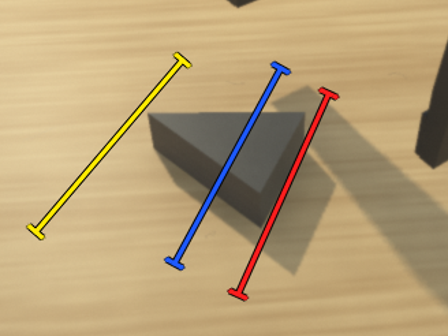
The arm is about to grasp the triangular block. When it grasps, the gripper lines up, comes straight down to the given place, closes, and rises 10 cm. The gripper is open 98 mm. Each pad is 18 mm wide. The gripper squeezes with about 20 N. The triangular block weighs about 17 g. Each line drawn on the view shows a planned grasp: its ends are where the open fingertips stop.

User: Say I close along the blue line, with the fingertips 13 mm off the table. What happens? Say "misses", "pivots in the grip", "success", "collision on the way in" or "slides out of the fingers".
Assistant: success
